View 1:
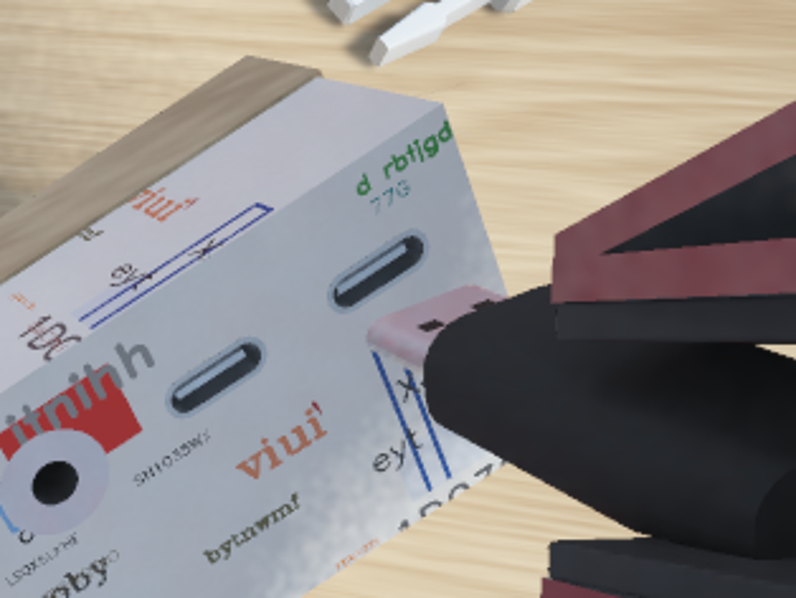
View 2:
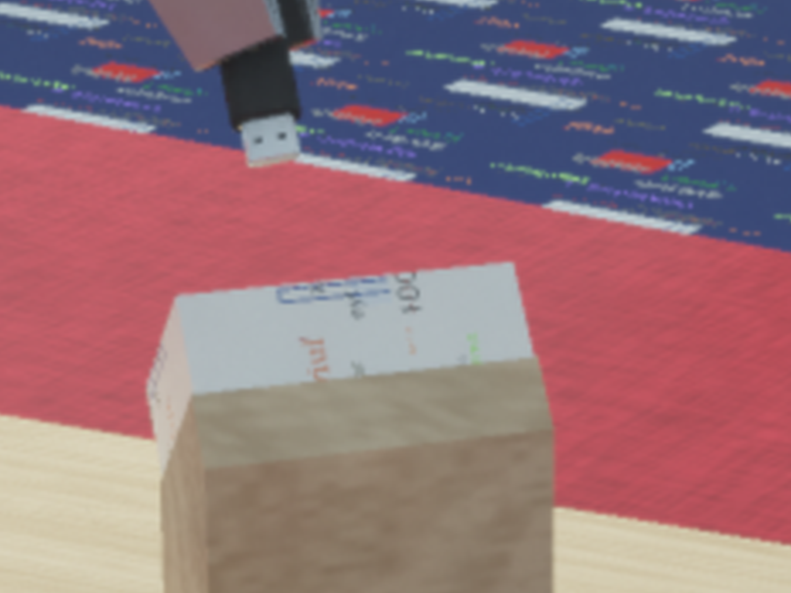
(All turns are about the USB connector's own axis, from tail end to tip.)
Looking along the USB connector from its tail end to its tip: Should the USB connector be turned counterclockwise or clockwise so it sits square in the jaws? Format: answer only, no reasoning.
clockwise
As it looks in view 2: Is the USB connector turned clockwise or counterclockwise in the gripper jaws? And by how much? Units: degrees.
22 degrees clockwise
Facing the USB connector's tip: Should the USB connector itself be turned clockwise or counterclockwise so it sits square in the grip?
counterclockwise
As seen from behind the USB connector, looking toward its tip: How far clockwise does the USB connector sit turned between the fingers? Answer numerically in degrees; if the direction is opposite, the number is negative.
-22
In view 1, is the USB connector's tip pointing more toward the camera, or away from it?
away
